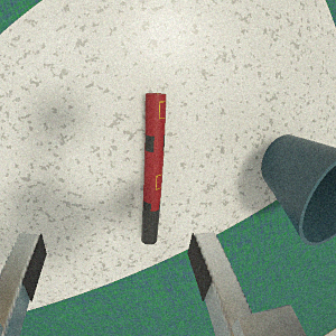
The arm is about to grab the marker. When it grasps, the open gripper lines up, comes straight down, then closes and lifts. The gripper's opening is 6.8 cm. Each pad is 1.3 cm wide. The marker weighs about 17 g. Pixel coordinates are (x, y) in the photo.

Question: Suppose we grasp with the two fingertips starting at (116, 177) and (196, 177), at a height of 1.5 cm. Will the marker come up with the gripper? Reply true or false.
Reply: false
